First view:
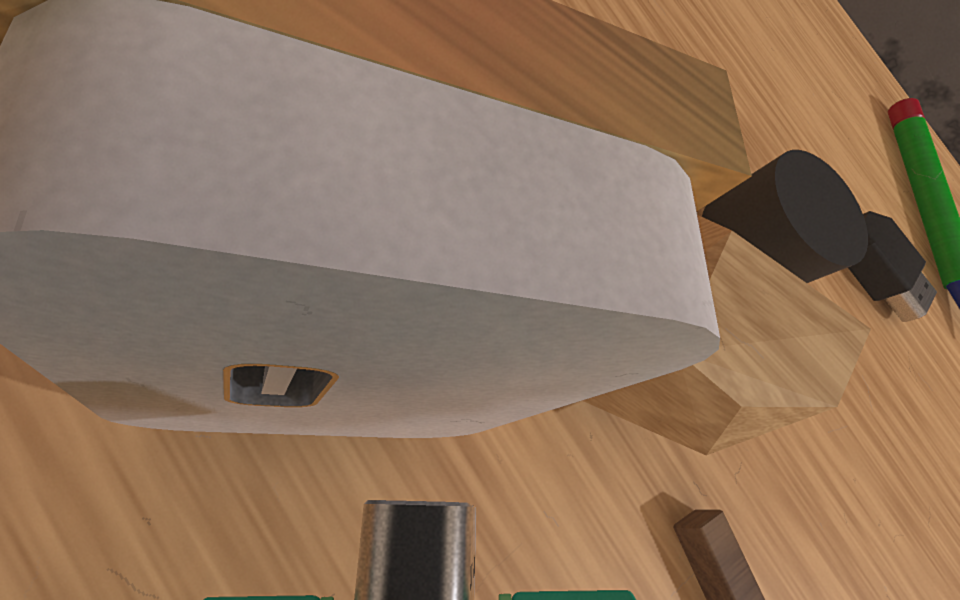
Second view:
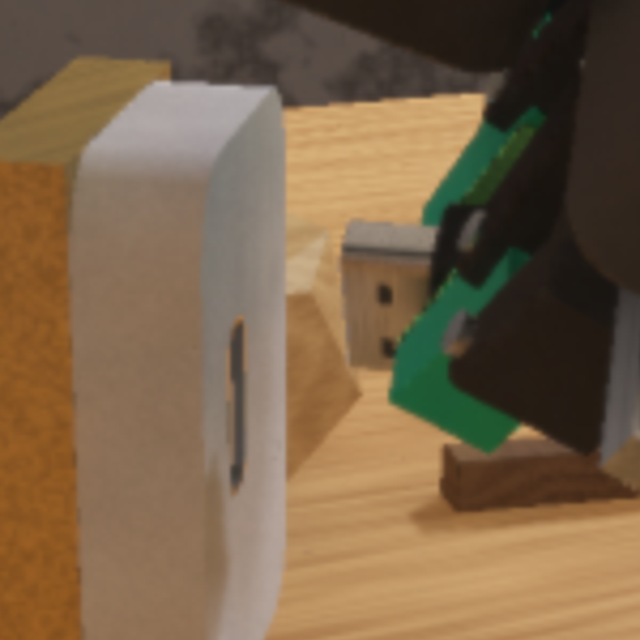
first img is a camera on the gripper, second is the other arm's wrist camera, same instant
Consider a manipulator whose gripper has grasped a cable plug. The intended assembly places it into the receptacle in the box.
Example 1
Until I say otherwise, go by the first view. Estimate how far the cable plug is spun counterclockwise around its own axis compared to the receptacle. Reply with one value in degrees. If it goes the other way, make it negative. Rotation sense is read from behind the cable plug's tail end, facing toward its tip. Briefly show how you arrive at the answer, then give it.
Across its tip, its midline runs from (382, 502) to (474, 504)
Matched to the receptacle, that would run from (382, 501) to (470, 504)
So it's rolled about 25° counterclockwise
Final answer: 25
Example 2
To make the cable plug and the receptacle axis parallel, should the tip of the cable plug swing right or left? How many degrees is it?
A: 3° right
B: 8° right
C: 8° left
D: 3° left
D
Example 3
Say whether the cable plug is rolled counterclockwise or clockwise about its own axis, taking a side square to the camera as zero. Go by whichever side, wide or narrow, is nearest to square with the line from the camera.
counterclockwise
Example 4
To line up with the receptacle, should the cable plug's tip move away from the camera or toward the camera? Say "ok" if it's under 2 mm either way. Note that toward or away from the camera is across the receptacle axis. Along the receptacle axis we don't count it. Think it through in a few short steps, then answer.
The first view: tip at (428, 503), receptacle at (277, 389)
The second view: tip at (349, 295), receptacle at (237, 406)
Let g be the gap along the axis, d the offset away from the first view's camera, and s the offset to the right in the first view
s ≈ 13.5 mm
In the first view it looks 8.4 mm out along the axis: 0.98 g + 0.19 d - 0.02 s = 8.4
In the second view it looks -12.9 mm across the axis (down is positive): 0.87 d - 0.49 s = -12.9
Solving: g = 10.2 mm, d = -7.2 mm
Final answer: away
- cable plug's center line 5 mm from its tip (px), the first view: (424, 572)
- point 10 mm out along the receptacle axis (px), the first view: (263, 502)
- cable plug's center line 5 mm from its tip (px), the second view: (394, 299)
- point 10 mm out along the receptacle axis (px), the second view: (329, 412)
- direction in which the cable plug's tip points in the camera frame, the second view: [-0.99, -0.09, 0.08]
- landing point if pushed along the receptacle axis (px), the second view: (256, 289)
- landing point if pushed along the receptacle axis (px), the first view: (430, 377)
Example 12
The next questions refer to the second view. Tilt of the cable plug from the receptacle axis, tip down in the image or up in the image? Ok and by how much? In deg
up, 1°
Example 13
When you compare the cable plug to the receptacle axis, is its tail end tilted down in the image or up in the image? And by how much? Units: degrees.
down, 1°
